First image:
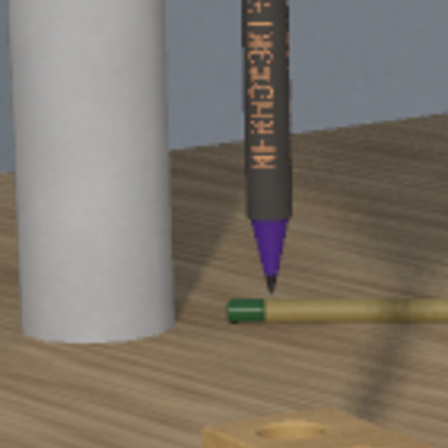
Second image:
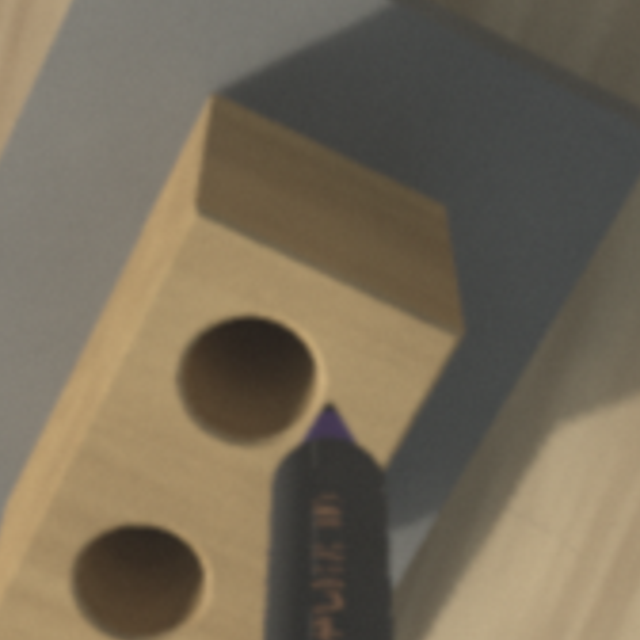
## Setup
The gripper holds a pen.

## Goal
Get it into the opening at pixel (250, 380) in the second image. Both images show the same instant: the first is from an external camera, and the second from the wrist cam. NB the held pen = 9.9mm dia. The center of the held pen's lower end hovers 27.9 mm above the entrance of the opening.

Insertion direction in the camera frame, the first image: [-0.01, 0.98, 0.20]
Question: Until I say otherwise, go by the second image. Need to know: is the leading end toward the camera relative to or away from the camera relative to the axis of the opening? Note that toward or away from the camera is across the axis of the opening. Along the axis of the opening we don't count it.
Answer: Toward
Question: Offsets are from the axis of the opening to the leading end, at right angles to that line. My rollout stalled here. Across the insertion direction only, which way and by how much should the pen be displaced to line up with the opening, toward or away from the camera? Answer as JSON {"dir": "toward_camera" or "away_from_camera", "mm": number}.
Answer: {"dir": "away_from_camera", "mm": 10}
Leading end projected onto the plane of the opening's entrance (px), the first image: [274, 417]
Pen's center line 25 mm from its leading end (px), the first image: [268, 179]
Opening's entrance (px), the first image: [291, 430]
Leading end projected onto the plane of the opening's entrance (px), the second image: [328, 295]
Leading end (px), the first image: [271, 292]
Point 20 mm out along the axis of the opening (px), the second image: [244, 463]
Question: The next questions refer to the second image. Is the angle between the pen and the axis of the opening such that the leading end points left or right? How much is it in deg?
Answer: Right, 0.3°
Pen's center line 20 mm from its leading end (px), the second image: [328, 505]
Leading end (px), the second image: [329, 406]
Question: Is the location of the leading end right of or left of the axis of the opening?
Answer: Right
